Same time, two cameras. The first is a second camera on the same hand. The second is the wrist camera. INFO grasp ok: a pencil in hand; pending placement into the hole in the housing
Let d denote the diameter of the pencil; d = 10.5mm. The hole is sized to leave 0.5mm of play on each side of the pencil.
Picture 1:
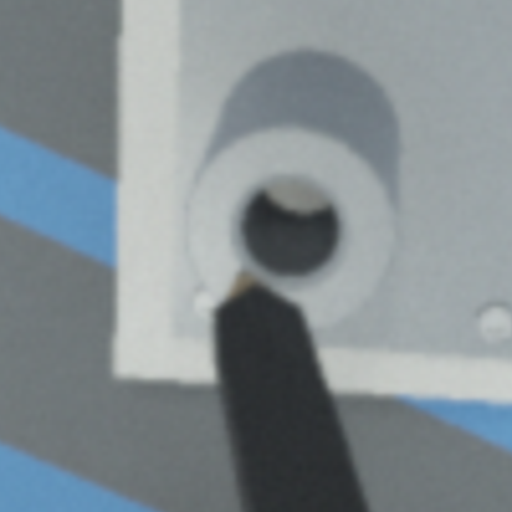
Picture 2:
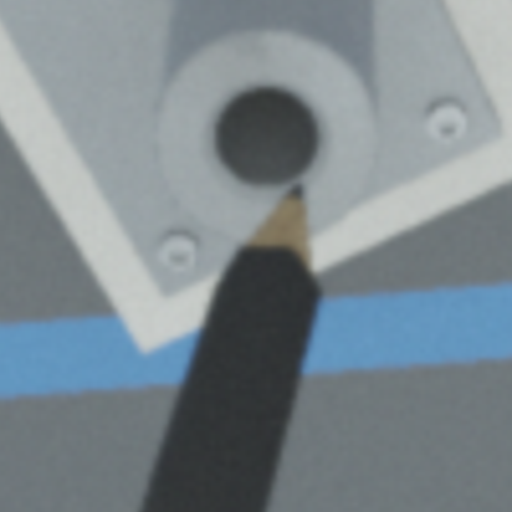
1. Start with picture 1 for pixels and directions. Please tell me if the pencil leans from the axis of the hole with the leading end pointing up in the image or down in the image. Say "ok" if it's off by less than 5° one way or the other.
ok
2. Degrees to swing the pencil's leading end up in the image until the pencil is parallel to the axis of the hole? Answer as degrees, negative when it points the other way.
-1
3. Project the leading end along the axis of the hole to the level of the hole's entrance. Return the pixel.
x=253, y=233
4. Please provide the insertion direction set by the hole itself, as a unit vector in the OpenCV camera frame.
[-0.05, -0.38, 0.92]
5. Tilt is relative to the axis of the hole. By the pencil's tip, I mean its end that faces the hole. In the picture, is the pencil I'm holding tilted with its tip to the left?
Yes
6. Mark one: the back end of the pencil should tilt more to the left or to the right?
left
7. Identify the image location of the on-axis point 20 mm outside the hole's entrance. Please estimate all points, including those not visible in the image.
x=280, y=279
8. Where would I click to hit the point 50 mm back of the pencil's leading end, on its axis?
x=282, y=429
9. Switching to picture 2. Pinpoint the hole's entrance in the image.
x=266, y=142
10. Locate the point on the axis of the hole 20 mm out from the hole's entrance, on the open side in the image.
x=262, y=219
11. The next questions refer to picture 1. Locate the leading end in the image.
x=242, y=273
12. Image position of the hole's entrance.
x=290, y=232
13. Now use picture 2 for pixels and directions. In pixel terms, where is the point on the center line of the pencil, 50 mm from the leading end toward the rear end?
x=219, y=454
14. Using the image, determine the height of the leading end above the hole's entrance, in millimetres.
17 mm
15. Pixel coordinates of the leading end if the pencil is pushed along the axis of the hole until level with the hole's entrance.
x=299, y=122
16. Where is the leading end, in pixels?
x=298, y=187
